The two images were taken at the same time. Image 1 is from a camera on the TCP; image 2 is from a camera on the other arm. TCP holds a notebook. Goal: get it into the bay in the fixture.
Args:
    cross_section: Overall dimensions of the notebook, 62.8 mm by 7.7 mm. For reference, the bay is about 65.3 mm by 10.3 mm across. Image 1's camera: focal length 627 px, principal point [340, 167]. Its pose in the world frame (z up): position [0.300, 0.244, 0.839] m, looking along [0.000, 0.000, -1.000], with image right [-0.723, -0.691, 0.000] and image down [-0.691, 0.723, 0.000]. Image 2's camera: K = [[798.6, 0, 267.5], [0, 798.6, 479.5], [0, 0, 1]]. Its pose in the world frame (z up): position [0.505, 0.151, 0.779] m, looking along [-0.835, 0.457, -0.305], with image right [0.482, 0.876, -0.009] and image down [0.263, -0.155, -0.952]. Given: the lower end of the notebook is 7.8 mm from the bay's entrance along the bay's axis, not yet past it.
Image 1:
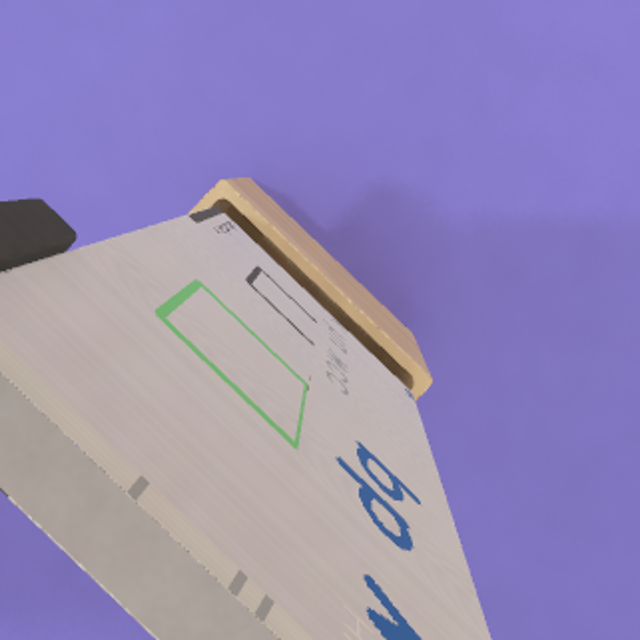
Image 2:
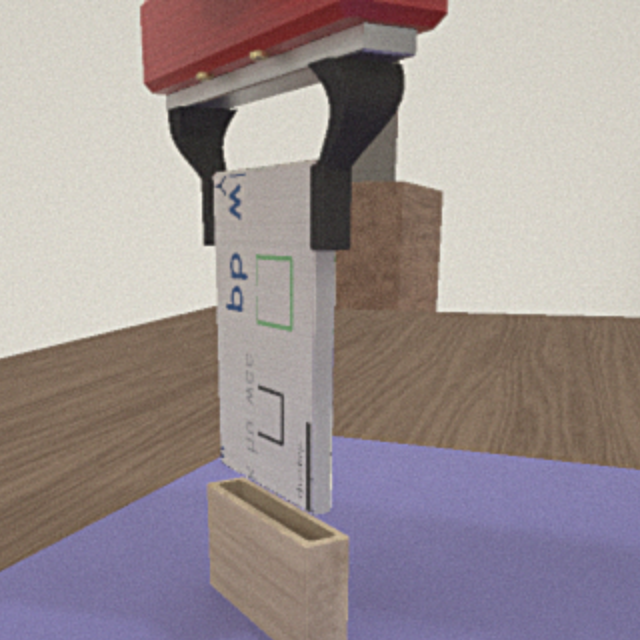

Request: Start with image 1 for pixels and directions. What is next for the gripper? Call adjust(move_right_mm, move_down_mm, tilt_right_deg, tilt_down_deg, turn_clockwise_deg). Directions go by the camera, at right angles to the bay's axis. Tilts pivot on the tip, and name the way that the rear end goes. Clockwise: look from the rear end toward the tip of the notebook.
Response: adjust(0.0, 0.0, 0, 0, 0)
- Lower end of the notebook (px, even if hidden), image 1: [303, 311]
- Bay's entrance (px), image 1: [305, 303]
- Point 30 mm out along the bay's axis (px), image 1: [296, 337]
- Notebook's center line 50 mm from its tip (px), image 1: [283, 388]
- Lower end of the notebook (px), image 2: [271, 485]
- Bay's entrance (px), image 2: [271, 507]
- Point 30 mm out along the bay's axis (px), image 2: [270, 420]
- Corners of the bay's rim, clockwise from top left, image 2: [216, 483], [241, 479], [337, 535], [309, 542]
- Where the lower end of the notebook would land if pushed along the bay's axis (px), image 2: [271, 507]
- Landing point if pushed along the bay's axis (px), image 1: [305, 303]
